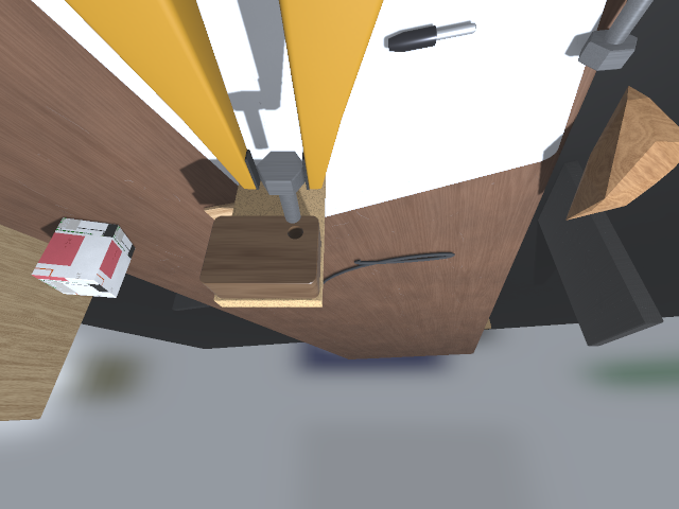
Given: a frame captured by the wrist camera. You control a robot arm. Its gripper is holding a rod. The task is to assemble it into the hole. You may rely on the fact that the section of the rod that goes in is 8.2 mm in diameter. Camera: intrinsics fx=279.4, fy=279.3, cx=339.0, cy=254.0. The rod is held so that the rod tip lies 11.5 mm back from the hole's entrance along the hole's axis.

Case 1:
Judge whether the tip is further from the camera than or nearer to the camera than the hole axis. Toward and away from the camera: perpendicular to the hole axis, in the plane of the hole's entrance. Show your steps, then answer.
Tip at (293, 216), hole at (295, 232)
Gap along the axis ≈ 11.5 mm
Pushed straight in, it lands at (296, 228)
Its miss has a component of 3.5 px further from the camera
Scale that way ≈ 1.48 px/mm
Offset = 3.5 / 1.48 = 2.4 mm
Answer: further
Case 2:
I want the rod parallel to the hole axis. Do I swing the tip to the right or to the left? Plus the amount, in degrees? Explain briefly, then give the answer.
Tip at (293, 216)
30 mm back along its center line: (283, 176)
If it were straight, that would be at (282, 177)
The difference has a component of 0.3 px to the right
At about 2.3 px/mm, that's 0.3 / 2.3 = 0.1 mm
Its back end leans asin(0.1 / 30) = 0° that way
Answer: 0°
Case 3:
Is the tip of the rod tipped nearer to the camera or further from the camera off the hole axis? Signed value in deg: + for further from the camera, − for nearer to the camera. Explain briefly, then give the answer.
If it were straight, the rod would be seen about 36° from end-on
It's seen about 37° from end-on
Its back end leans 37 - 36 = 1° further from the camera, so its tip points nearer to the camera
Answer: -1
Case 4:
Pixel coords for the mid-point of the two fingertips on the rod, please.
(283, 184)
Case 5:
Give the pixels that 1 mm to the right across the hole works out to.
1.8
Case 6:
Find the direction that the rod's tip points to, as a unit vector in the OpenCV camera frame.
[0.00, 0.48, 0.88]
